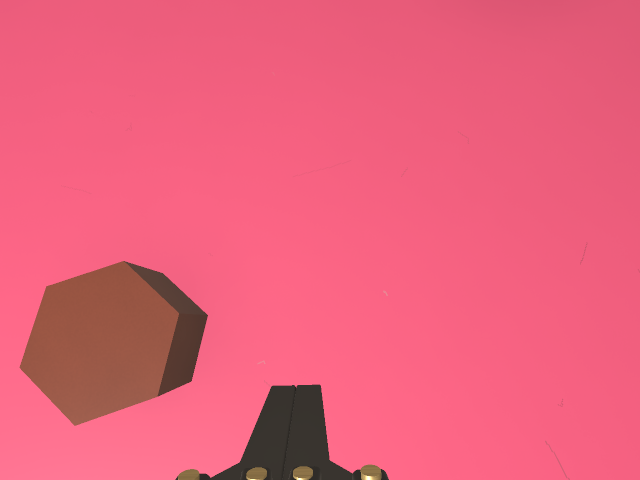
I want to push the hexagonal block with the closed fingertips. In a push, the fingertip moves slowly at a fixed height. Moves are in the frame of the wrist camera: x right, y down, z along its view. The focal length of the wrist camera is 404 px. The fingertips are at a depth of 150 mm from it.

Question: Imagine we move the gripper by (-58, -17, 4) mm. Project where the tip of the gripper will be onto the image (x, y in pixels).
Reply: (143, 348)

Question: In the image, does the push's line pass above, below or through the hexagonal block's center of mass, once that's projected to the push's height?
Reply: Through it

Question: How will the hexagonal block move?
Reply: It slides along with almost no turn.
